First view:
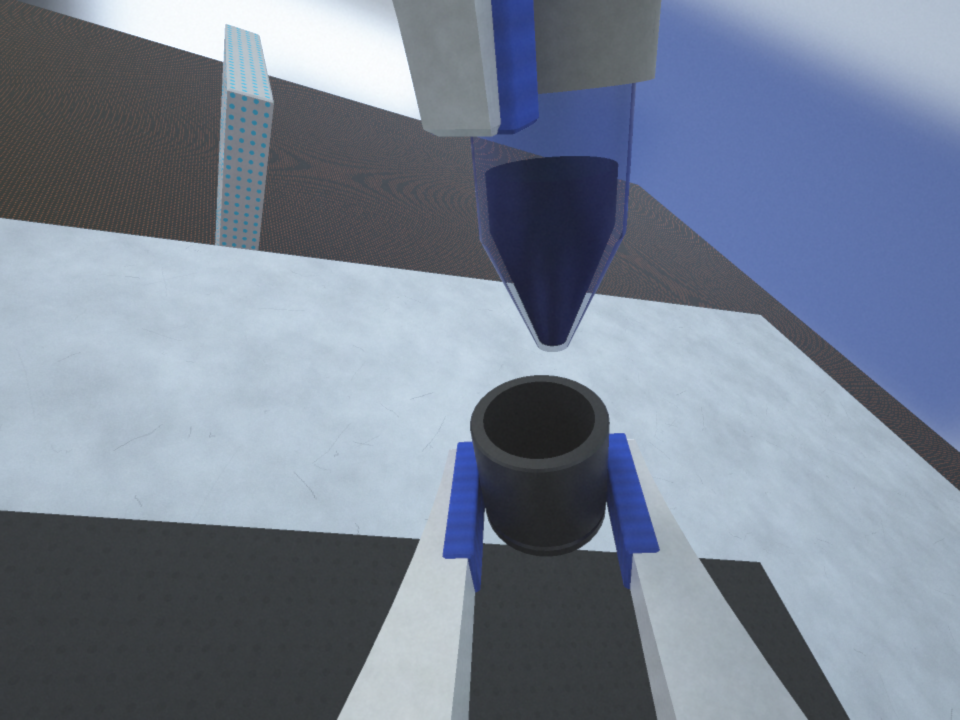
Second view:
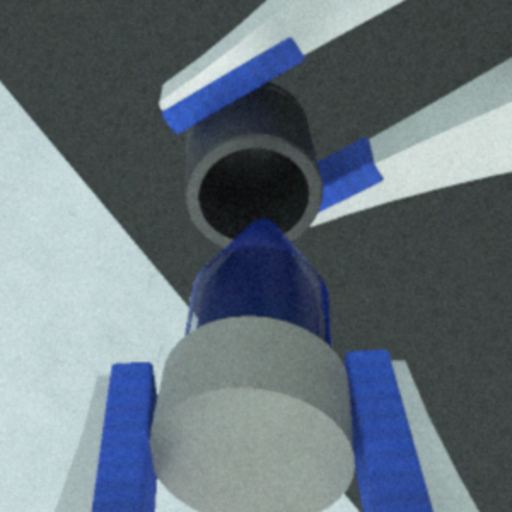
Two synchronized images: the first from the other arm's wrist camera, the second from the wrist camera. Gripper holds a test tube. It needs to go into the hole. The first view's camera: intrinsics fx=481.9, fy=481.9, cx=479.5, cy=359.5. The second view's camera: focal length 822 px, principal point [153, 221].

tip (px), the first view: [552, 344]
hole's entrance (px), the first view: [538, 416]
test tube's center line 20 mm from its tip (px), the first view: [550, 211]
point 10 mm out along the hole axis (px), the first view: [534, 372]
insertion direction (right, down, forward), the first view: [0.13, 0.80, 0.59]
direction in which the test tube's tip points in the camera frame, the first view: [0.09, 0.85, 0.51]
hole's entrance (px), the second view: [253, 197]
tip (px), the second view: [263, 231]
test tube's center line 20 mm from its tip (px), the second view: [258, 313]
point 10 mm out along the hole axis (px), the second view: [256, 227]
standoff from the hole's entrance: 17 mm
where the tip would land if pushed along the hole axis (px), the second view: [257, 177]
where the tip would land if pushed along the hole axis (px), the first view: [556, 426]

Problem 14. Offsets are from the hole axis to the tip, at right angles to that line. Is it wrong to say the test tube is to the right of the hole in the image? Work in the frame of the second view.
No

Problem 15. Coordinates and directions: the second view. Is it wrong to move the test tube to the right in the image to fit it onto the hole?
Yes

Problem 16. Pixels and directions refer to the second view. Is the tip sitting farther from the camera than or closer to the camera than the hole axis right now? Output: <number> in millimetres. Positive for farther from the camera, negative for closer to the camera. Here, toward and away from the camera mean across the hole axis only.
-4

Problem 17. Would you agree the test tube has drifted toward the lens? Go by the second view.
Yes

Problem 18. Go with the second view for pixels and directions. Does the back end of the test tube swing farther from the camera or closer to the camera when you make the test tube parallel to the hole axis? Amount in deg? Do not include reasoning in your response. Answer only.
1° closer

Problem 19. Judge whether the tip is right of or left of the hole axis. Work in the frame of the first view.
right
